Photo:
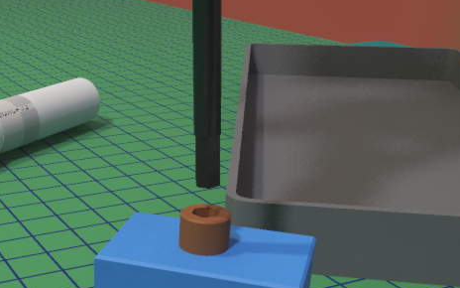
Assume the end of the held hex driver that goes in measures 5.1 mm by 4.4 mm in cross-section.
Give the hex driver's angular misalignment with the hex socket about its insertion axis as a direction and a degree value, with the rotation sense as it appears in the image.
anticlockwise 18 deg
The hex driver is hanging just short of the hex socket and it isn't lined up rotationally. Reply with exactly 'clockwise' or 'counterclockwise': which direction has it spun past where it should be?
counterclockwise
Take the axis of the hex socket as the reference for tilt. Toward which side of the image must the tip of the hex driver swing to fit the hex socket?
Left
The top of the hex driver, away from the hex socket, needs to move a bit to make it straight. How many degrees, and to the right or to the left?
4° to the right
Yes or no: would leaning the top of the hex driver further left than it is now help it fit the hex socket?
no
